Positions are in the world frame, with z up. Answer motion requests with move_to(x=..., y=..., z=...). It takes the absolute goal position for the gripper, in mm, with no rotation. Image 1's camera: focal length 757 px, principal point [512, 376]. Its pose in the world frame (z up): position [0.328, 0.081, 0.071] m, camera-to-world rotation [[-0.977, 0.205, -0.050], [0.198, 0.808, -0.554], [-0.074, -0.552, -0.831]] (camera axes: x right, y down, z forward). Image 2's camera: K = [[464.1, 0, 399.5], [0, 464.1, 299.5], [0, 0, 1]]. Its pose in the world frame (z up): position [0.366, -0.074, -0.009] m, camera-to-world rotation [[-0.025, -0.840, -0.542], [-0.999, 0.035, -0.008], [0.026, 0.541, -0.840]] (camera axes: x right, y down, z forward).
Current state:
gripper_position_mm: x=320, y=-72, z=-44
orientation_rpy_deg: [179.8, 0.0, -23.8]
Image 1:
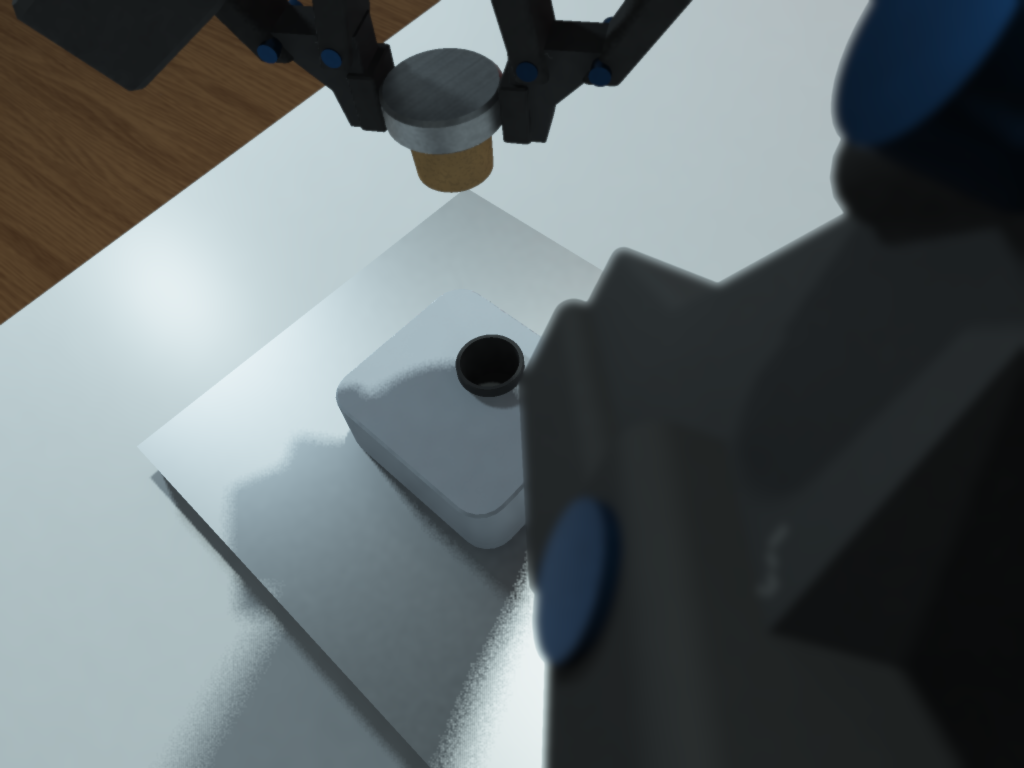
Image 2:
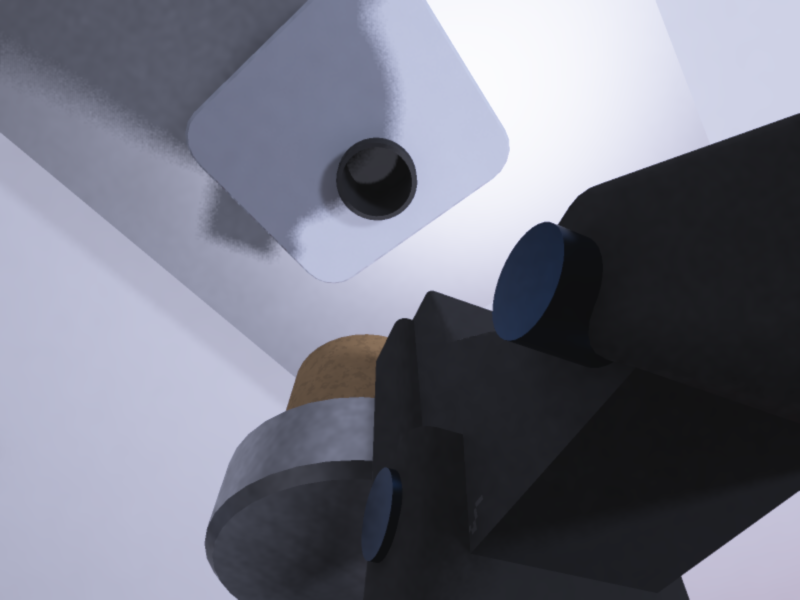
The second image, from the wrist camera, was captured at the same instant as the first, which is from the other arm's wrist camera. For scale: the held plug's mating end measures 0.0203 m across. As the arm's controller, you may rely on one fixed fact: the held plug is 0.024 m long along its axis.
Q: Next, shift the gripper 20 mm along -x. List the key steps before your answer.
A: Now at x=320, y=-72, z=-44
Move by x=-20, y=0, z=0
x: 320 - 20 = 300
y: -72 + 0 = -72
z: -44 + 0 = -44
Answer: move_to(x=300, y=-72, z=-44)

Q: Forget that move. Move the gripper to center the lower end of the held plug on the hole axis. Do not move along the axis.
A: move_to(x=320, y=-72, z=-44)
